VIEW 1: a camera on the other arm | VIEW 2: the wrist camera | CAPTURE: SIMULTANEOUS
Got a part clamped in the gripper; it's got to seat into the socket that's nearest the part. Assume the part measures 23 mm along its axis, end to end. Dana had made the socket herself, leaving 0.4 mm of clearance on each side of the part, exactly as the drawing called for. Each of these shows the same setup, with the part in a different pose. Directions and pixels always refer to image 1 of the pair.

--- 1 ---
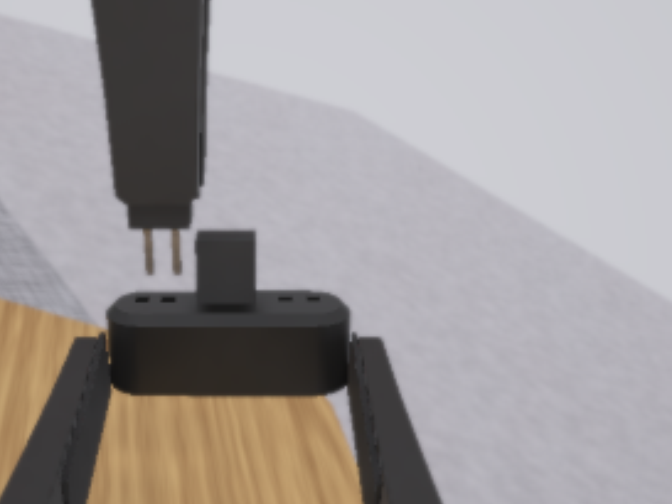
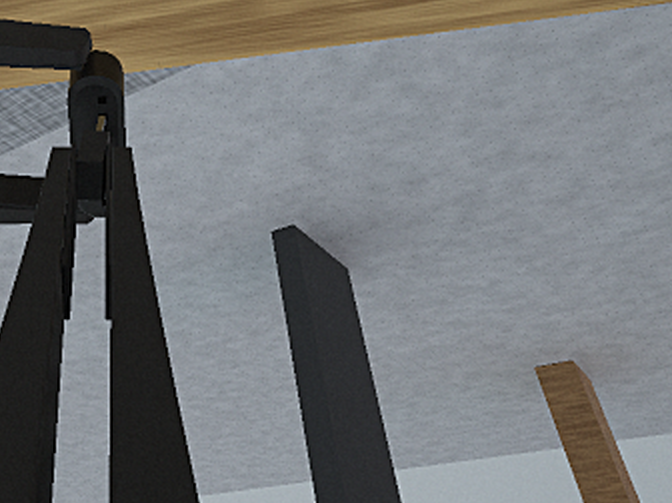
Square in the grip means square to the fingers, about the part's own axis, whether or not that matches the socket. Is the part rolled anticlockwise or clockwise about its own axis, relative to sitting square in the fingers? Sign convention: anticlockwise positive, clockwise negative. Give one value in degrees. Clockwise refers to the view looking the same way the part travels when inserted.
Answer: 0
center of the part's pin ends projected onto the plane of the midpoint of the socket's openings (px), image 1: (165, 298)
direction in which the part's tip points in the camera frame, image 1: [0.02, 0.89, 0.46]
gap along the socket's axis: 5.2 mm

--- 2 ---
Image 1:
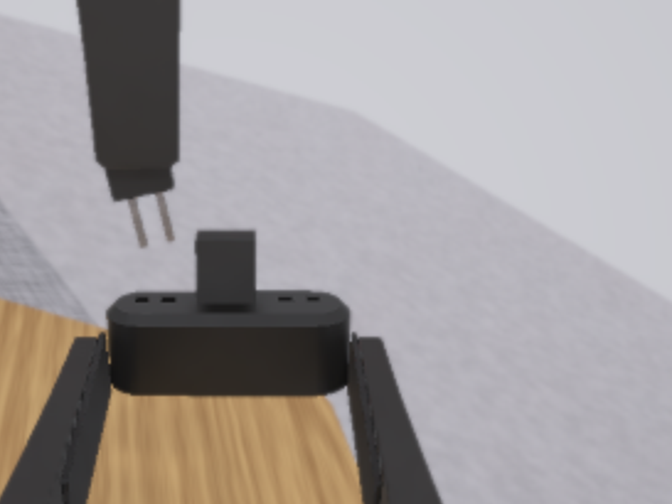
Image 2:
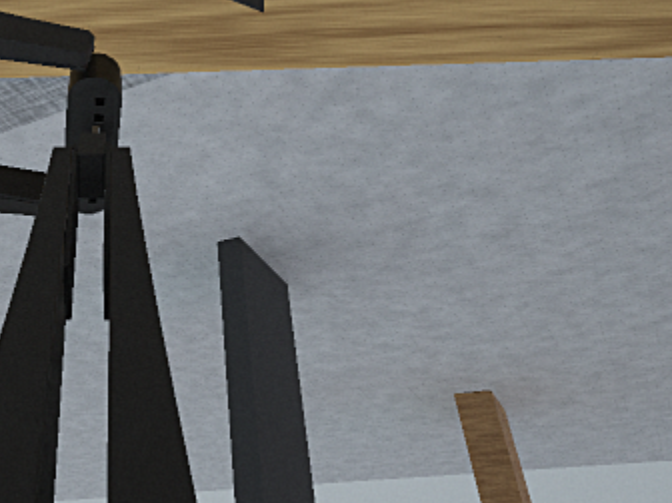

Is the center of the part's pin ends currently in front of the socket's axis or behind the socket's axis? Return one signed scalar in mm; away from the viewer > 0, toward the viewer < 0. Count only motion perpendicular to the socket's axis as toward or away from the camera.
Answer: -0.8

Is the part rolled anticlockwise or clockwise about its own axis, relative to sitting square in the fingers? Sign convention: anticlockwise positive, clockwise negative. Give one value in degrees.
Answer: 0
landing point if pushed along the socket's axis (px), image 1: (160, 300)
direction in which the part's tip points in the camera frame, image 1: [0.21, 0.90, 0.38]
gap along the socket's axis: 11.4 mm
